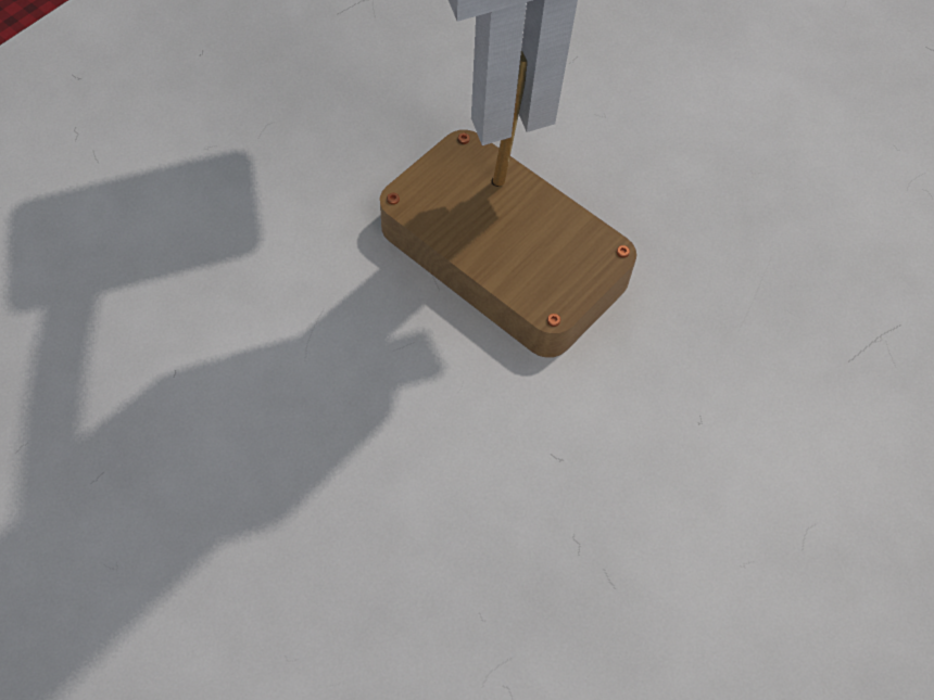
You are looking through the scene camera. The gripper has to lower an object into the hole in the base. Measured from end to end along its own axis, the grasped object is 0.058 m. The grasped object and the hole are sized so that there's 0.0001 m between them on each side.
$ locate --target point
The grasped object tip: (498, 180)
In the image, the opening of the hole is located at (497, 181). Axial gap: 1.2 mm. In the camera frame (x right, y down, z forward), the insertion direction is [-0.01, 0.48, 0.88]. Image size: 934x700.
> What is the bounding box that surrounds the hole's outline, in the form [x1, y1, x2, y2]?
[491, 175, 504, 186]
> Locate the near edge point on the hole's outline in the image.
(497, 186)
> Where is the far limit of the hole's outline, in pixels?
(498, 175)
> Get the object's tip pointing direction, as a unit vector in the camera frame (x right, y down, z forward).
[-0.07, 0.45, 0.89]
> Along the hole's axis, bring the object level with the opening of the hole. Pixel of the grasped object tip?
(498, 183)
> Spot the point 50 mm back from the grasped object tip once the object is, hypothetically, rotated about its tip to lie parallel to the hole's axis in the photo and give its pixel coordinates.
(509, 71)
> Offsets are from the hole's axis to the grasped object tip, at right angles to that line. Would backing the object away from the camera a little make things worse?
No
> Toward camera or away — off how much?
0.9 mm toward the camera.
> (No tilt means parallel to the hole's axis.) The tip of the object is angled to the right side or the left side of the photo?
It is angled to the left side.
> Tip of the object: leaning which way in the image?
Left
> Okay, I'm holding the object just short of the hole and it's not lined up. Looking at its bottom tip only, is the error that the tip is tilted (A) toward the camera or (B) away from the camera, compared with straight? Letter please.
B
